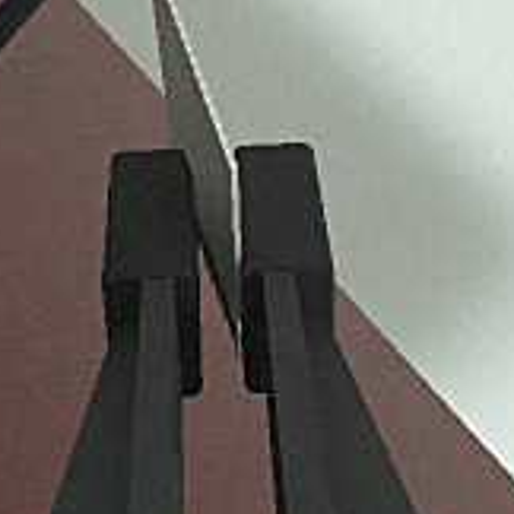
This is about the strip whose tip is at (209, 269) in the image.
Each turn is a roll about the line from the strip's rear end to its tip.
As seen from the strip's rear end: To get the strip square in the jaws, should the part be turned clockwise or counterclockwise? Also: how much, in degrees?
Clockwise, 16 degrees
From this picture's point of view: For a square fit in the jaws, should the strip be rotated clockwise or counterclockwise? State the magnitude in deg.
Clockwise, 16 degrees
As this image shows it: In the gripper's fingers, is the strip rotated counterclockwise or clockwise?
Counterclockwise
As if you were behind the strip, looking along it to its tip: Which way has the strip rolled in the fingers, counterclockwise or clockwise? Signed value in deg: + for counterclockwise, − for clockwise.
16
